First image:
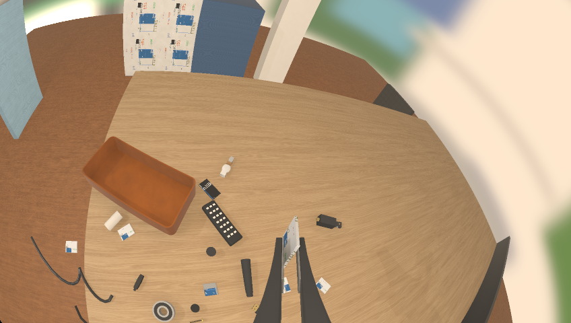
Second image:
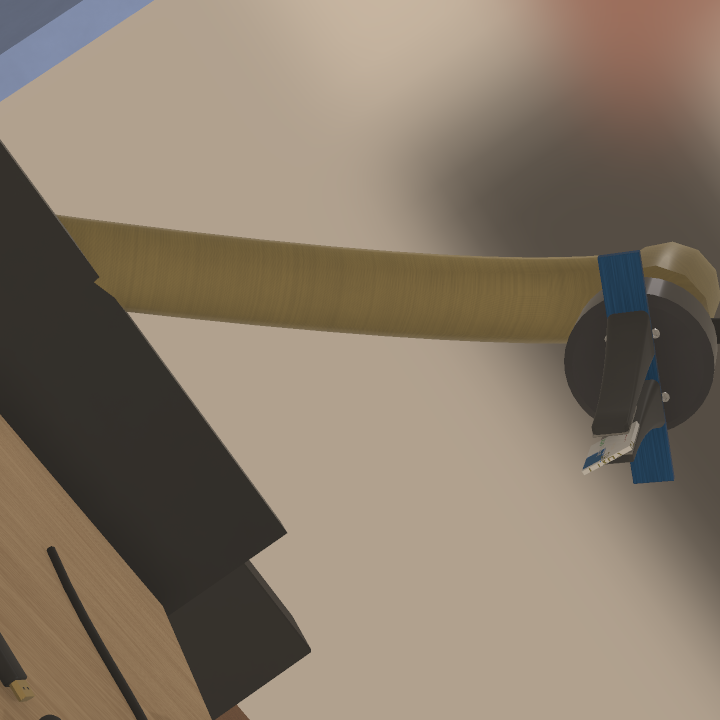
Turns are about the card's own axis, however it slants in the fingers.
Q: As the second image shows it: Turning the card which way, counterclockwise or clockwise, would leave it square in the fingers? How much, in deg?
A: 24 degrees clockwise
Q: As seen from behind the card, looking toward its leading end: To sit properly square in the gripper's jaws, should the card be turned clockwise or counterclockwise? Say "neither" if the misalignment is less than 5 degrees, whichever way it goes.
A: counterclockwise
